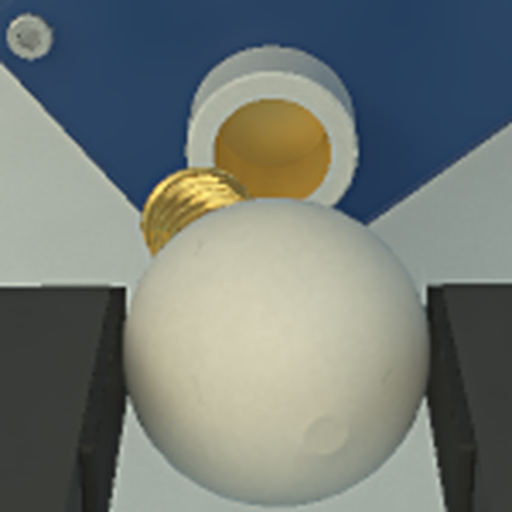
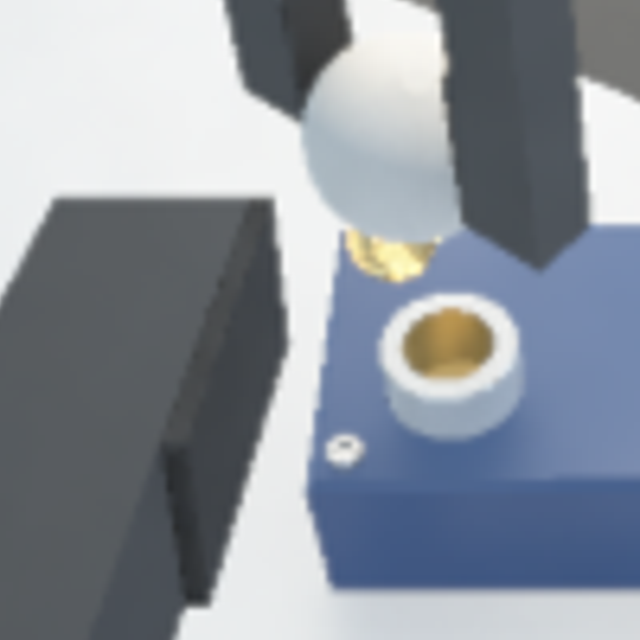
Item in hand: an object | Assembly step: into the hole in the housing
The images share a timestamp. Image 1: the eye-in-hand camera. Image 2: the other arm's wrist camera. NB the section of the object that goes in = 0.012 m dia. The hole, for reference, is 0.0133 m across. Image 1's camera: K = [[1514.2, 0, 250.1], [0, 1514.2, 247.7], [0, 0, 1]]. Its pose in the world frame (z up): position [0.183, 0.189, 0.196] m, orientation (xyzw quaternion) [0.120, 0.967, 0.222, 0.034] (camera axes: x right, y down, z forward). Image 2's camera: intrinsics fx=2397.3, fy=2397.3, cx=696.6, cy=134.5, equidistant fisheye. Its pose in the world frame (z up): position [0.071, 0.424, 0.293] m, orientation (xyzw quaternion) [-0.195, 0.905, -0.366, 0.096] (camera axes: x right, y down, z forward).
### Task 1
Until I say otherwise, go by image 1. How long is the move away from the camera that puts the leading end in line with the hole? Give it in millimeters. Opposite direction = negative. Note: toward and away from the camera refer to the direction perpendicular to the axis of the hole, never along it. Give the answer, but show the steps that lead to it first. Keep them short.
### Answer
Image 1: leading end at (195, 216), hole at (272, 154)
Image 2: leading end at (391, 244), hole at (448, 344)
Let g be the gap along the axis, d the offset away from image 1's camera, and s the offset to the right in image 1
s ≈ -7.8 mm
In image 1 it looks 6.4 mm out along the axis: 0.38 g + 0.92 d + 0.06 s = 6.4
In image 2 it looks 14.6 mm out along the axis: 0.64 g - 0.45 d - 0.62 s = 14.6
Solving: g = 15.9 mm, d = 0.9 mm
Final answer: -0.9

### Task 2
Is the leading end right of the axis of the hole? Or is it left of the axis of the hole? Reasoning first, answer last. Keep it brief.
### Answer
Leading end at (195, 216), hole at (272, 154)
Gap along the axis ≈ 15.7 mm
Pushed straight in, it lands at (201, 157)
Its miss has a component of 69.8 px left
Scale that way ≈ 8.95 px/mm
Offset = 69.8 / 8.95 = 7.8 mm
Final answer: left

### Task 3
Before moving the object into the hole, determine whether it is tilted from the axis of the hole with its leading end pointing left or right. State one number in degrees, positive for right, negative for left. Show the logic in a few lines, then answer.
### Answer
Leading end at (195, 216)
30 mm back along its center line: (284, 365)
If it were straight, that would be at (179, 365)
The difference has a component of 105.2 px right
At about 11.74 px/mm, that's 105.2 / 11.74 = 9.0 mm
Its rear end leans asin(9.0 / 30) = 17° that way, so its leading end points left
Final answer: -17
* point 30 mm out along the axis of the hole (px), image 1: (272, 276)
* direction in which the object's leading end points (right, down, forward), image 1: [-0.29, -0.44, 0.85]
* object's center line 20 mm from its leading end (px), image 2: (403, 168)
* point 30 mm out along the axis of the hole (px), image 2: (423, 196)
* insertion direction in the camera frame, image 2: [0.03, 0.70, 0.71]
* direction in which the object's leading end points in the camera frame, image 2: [-0.18, 0.52, 0.83]
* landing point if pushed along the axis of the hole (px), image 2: (405, 319)

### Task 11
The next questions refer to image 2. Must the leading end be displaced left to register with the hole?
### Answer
no

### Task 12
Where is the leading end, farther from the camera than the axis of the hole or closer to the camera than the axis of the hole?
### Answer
farther

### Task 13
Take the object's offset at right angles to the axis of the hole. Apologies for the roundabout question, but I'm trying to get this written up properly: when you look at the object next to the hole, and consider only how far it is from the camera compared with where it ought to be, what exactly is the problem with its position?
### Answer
It's too far from the camera
